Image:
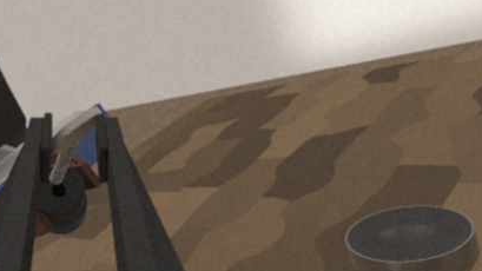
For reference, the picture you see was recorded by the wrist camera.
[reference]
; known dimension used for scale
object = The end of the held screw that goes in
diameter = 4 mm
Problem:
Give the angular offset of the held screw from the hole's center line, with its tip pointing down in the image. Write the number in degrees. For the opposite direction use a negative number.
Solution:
+9
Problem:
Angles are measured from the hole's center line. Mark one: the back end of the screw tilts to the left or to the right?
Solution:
right
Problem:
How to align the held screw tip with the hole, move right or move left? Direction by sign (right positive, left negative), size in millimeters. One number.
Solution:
+0.4
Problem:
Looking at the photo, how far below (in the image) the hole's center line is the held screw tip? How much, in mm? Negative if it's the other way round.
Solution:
+1.2
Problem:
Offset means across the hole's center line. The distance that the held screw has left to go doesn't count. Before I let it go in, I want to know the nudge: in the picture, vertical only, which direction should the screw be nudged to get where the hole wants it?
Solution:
Up
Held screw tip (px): [55, 178]
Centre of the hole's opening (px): [58, 190]
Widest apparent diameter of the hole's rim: 14 px
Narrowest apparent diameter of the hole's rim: 14 px
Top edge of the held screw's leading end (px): [55, 173]
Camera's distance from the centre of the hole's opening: 19.9 cm
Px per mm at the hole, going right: 2.9
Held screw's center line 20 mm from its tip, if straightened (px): [53, 162]
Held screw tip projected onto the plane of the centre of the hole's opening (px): [57, 193]
